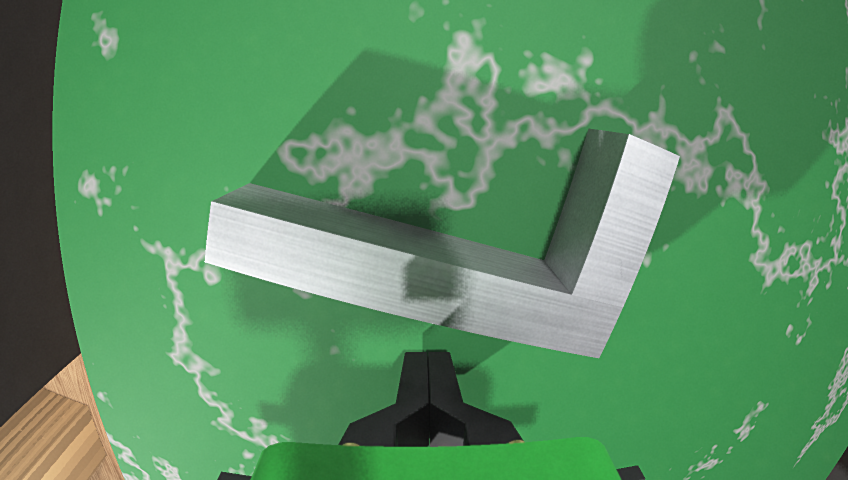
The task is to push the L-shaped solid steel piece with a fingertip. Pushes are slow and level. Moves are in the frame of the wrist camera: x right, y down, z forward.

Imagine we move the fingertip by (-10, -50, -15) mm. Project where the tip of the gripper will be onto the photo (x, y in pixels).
(393, 227)

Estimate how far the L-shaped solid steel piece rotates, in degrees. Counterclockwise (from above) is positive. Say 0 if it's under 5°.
-25
